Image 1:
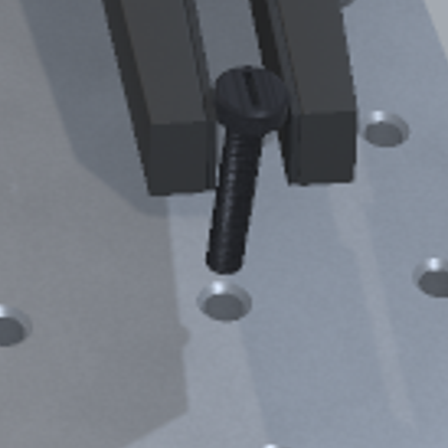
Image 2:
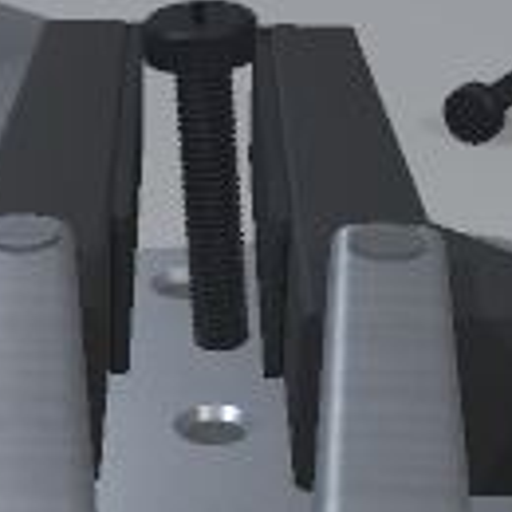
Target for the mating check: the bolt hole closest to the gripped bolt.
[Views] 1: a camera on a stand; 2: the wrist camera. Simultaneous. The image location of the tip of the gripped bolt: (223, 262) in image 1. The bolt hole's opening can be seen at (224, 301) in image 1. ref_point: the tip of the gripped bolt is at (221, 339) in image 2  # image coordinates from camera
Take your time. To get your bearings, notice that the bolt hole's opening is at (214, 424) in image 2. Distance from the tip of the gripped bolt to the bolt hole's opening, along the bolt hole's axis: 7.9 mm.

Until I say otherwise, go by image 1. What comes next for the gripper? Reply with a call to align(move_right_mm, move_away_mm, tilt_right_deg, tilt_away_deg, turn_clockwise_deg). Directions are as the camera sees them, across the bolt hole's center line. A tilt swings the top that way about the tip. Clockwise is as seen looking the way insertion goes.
align(0.6, 1.1, -3, 0, 0)
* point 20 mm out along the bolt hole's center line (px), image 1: (235, 187)
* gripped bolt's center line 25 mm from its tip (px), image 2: (202, 68)
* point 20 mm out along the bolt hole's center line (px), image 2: (210, 216)
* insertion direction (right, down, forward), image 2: [0.03, 0.93, 0.36]
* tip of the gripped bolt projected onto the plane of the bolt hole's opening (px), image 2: (223, 419)
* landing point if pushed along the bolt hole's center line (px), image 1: (219, 307)
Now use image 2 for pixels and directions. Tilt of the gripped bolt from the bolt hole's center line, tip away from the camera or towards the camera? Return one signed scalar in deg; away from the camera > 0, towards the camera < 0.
0
